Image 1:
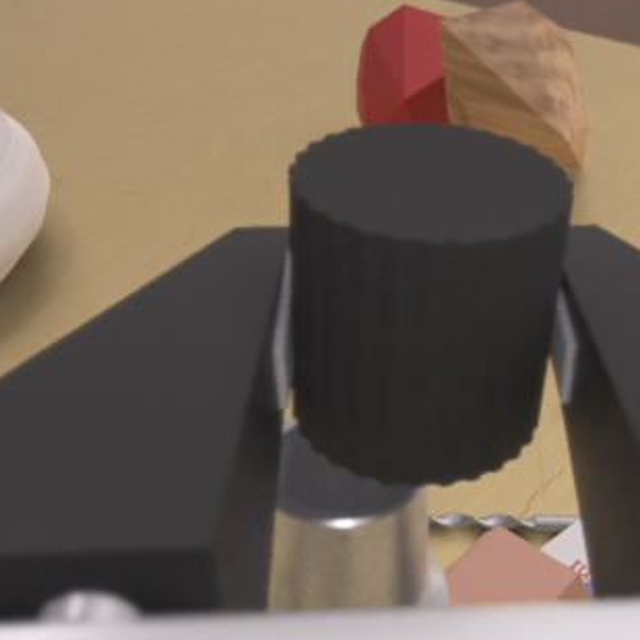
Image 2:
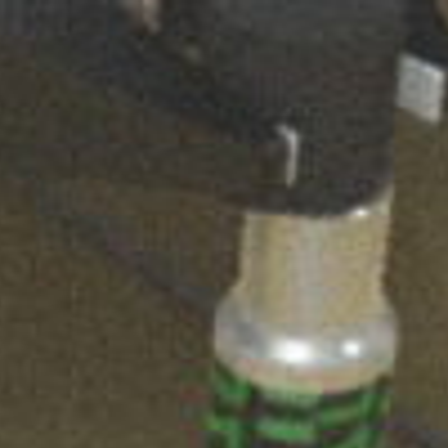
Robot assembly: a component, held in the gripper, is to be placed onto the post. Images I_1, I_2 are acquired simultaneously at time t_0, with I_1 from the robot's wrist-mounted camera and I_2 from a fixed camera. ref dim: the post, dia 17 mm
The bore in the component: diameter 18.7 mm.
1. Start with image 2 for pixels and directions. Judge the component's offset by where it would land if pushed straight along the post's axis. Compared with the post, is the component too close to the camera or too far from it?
Too close
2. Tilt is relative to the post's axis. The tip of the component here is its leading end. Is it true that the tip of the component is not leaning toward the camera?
Yes
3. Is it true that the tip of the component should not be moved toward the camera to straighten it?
No
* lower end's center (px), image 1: (416,403)
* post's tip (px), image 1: (342,458)
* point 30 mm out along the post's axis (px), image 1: (336,174)
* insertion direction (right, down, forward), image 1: [-0.06, 0.83, 0.56]
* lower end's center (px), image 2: (290,163)
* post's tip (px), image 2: (320,180)
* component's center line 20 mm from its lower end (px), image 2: (304,15)
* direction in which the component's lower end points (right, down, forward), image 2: [0.04, 0.72, 0.69]
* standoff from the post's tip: 0.56 cm
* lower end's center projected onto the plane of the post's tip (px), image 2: (286,204)
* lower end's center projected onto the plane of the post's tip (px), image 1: (415,448)
